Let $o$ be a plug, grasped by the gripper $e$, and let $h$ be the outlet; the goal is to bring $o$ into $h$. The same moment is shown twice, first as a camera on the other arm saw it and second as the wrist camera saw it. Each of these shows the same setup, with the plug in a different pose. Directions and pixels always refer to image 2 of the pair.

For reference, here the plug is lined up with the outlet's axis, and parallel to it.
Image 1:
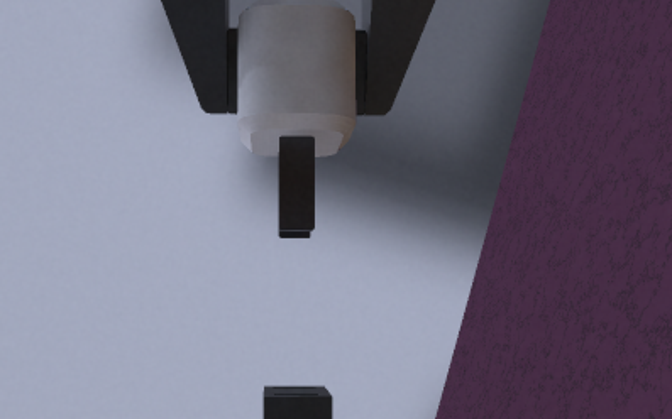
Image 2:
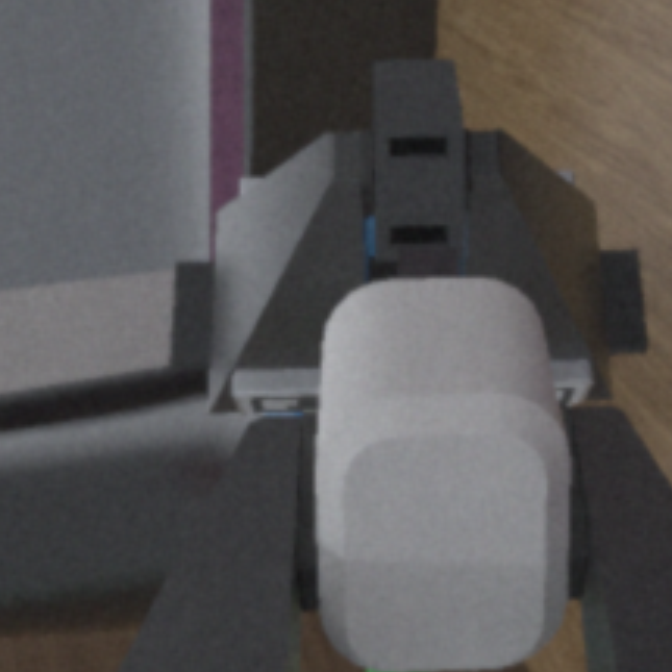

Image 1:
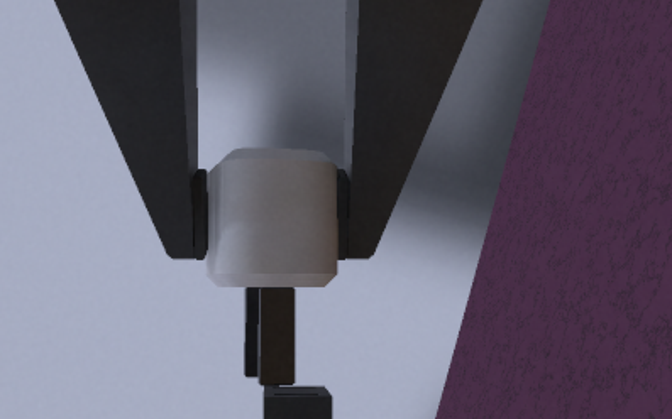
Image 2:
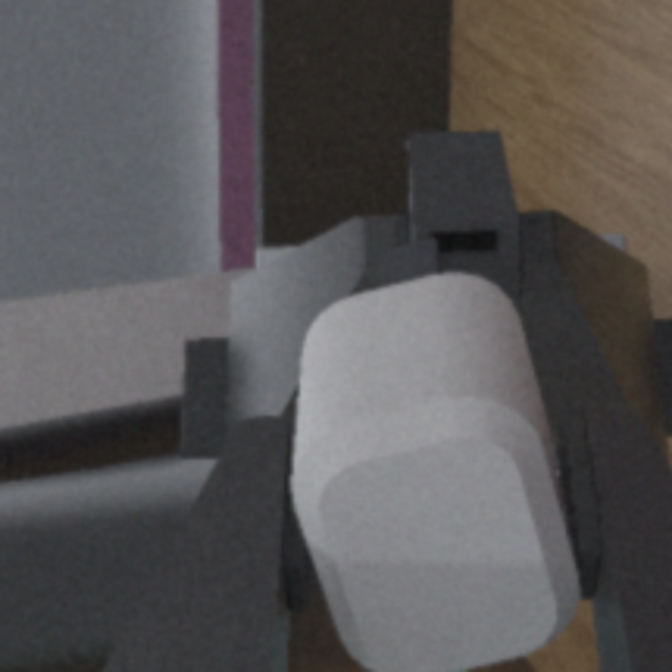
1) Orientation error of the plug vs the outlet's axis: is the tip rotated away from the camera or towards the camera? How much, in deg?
2° towards
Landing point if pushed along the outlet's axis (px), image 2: [422, 289]

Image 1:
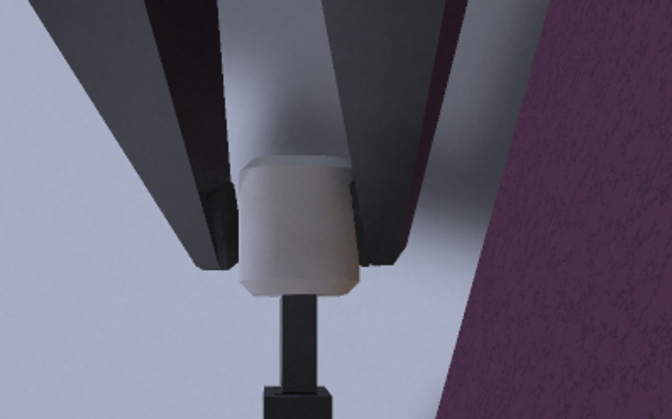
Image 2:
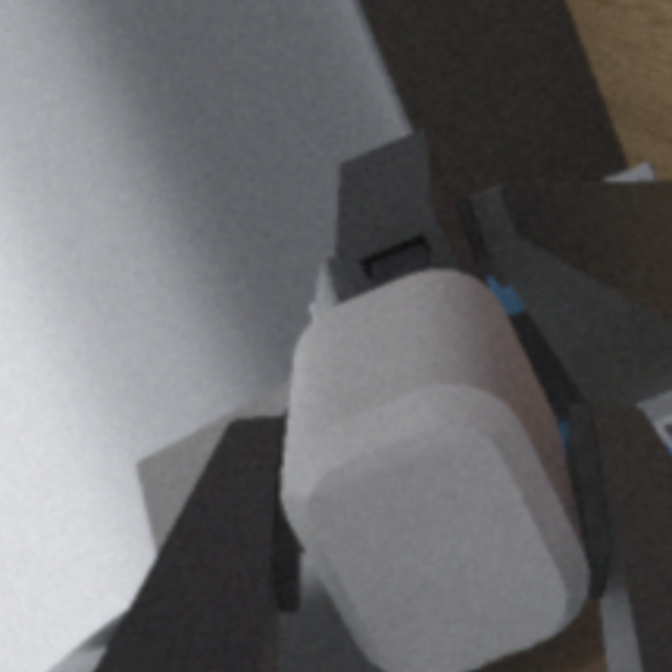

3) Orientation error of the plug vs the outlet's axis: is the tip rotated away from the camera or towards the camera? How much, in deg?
0°
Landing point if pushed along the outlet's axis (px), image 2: [423, 303]
